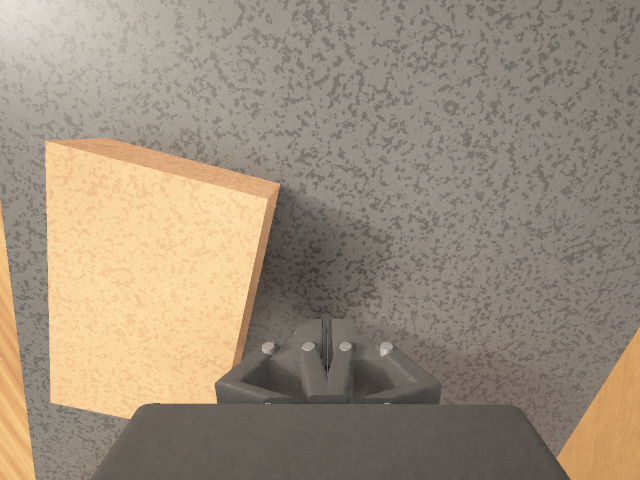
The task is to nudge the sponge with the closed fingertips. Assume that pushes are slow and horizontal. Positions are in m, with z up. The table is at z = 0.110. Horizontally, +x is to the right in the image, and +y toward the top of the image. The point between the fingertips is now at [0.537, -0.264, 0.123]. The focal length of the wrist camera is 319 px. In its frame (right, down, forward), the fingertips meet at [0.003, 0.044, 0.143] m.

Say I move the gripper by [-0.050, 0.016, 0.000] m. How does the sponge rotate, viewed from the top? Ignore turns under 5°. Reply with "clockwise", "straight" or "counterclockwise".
straight

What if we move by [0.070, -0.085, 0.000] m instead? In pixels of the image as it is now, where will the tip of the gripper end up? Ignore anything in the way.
[456, 474]

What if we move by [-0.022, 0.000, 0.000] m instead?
[277, 338]

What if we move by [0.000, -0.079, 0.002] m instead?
[325, 469]

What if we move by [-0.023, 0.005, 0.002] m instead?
[274, 330]
